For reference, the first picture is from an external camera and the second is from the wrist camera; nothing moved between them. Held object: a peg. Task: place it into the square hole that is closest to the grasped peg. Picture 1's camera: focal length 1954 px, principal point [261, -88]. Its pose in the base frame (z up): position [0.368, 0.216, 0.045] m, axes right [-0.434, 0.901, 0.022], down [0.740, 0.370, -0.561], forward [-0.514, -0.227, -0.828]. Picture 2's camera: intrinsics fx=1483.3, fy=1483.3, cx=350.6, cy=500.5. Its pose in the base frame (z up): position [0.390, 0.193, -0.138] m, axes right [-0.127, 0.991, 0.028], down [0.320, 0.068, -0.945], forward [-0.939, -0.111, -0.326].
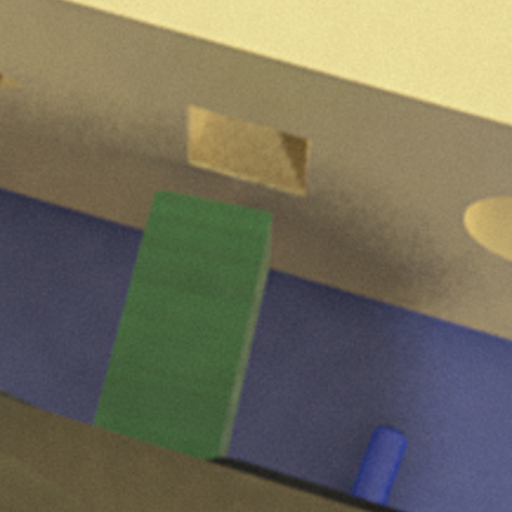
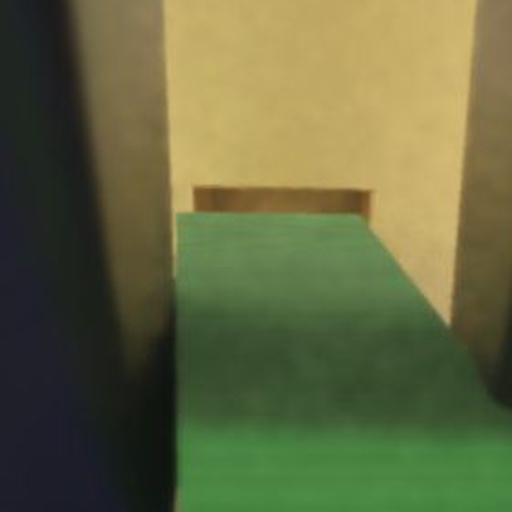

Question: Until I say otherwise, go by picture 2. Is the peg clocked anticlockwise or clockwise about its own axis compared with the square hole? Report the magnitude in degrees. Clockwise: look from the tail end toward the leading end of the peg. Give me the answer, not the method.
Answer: 0 deg
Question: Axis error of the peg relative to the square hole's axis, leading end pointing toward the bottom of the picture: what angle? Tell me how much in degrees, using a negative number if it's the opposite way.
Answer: 0
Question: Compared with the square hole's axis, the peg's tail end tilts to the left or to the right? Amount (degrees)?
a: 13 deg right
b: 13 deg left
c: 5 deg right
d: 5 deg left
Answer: c
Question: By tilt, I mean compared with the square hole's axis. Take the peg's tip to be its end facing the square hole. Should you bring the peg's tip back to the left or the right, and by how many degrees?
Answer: The right, 5°
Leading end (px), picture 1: [214, 223]
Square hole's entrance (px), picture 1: [247, 151]
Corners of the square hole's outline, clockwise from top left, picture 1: [189, 106], [307, 140], [302, 195], [190, 162]
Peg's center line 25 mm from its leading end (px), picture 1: [163, 431]
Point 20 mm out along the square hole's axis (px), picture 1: [193, 304]
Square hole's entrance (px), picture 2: [280, 278]
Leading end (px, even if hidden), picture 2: [266, 302]
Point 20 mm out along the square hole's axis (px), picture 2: [273, 333]
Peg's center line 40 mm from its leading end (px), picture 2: [314, 467]
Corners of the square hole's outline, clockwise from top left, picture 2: [192, 188], [370, 192], [365, 366], [193, 362]
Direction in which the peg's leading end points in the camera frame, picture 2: [-0.11, -0.33, 0.94]
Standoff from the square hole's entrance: 9.9 mm
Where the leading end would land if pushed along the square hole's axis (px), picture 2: [270, 277]
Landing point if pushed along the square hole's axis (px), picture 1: [240, 149]
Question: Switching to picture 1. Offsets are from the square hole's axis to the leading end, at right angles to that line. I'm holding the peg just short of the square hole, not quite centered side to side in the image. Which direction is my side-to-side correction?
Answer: Rightward.
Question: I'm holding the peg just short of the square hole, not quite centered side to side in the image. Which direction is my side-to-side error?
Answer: Leftward.
